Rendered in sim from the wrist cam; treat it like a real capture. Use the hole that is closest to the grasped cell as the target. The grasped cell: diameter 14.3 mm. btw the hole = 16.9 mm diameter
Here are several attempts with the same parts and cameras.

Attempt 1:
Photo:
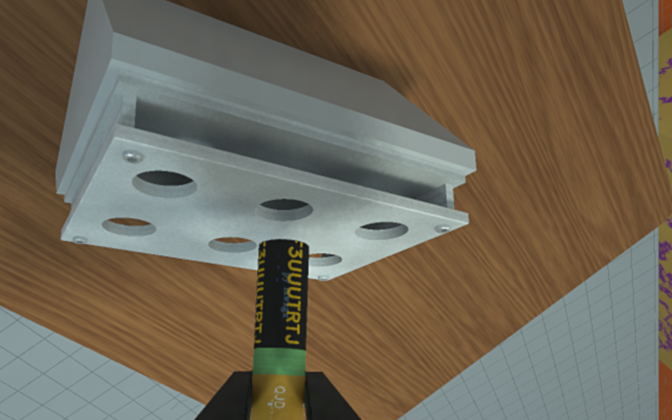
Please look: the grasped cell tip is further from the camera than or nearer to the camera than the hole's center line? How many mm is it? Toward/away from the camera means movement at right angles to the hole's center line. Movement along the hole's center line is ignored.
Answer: 2 mm nearer
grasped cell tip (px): (284, 245)
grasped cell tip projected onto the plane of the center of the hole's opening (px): (284, 207)

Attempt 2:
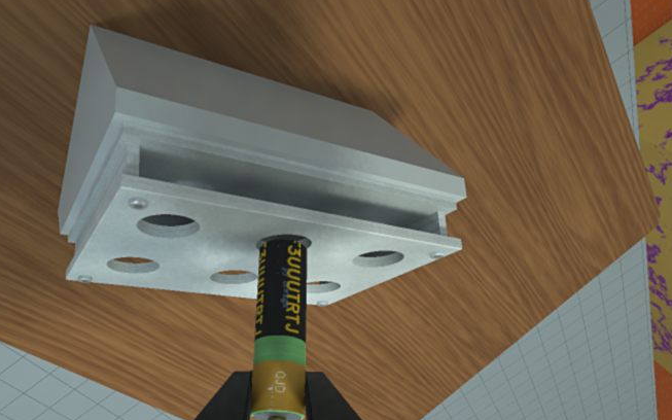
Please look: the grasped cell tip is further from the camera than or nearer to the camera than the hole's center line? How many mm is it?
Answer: 1 mm nearer
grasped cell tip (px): (283, 250)
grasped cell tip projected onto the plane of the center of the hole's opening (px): (283, 243)

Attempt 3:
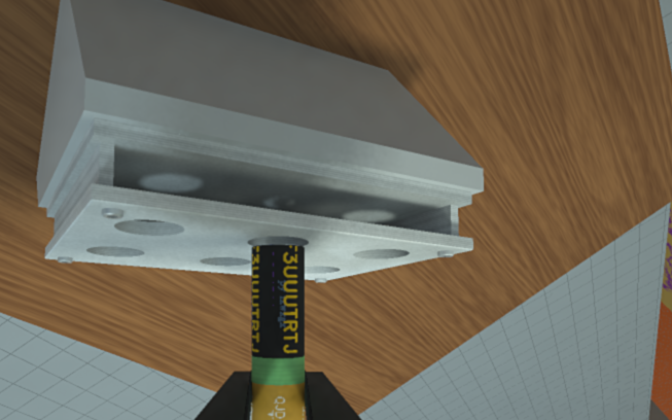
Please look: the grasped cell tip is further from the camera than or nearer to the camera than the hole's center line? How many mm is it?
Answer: 2 mm nearer
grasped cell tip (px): (278, 246)
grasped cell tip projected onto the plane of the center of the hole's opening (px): (278, 241)

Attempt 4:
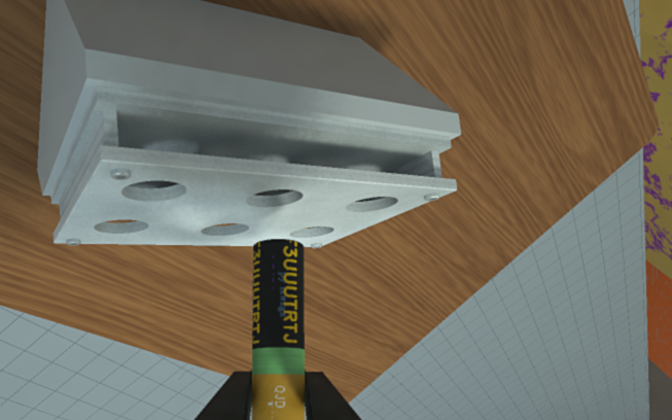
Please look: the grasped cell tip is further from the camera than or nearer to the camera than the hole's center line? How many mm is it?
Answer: 4 mm nearer
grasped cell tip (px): (278, 245)
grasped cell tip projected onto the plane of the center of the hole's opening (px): (273, 195)

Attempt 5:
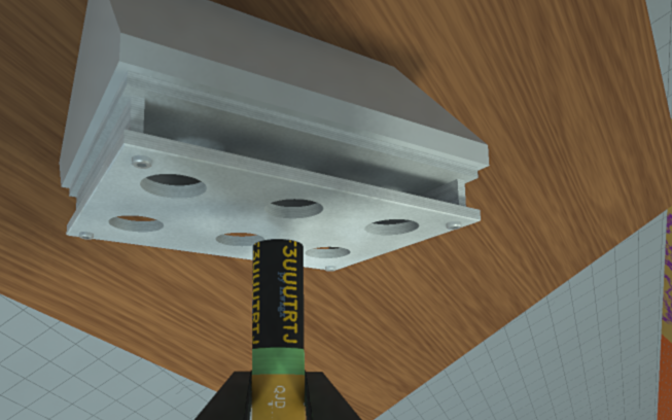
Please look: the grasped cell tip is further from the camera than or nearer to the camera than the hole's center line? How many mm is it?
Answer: 1 mm nearer
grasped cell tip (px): (278, 245)
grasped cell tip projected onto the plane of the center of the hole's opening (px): (278, 208)

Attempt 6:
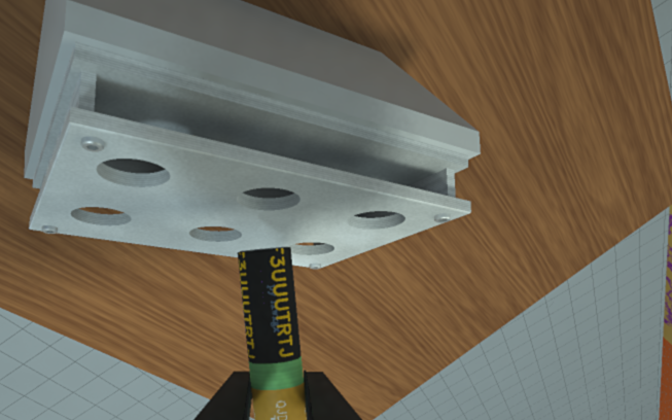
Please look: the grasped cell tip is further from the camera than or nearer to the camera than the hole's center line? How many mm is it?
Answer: 3 mm further
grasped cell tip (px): (263, 248)
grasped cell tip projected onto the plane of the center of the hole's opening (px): (264, 203)

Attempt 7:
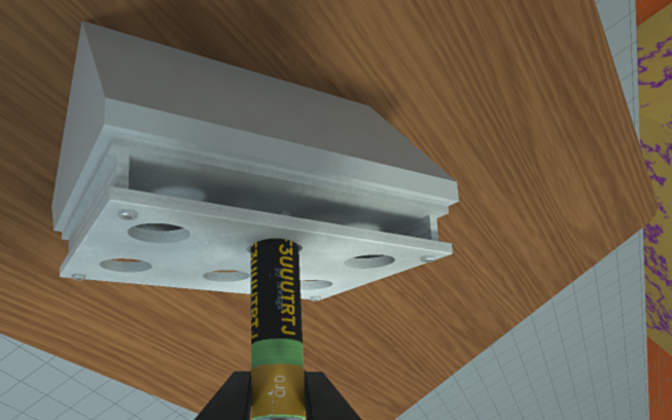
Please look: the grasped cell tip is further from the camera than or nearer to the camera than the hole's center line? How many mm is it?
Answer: 5 mm nearer
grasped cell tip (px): (274, 247)
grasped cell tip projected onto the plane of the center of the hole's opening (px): (274, 244)

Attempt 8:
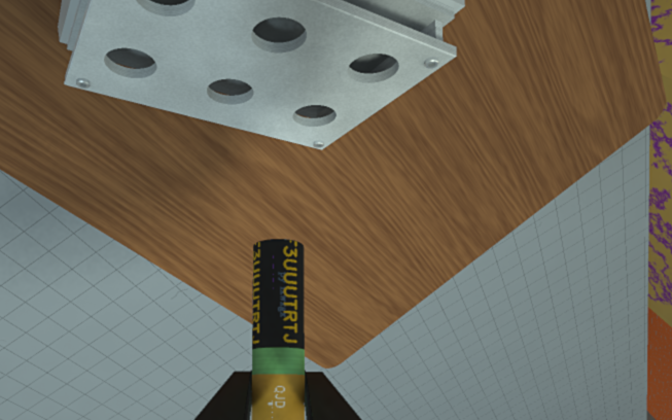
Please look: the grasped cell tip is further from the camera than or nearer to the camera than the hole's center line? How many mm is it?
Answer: 0 mm
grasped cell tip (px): (278, 245)
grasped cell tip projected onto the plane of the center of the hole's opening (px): (278, 35)
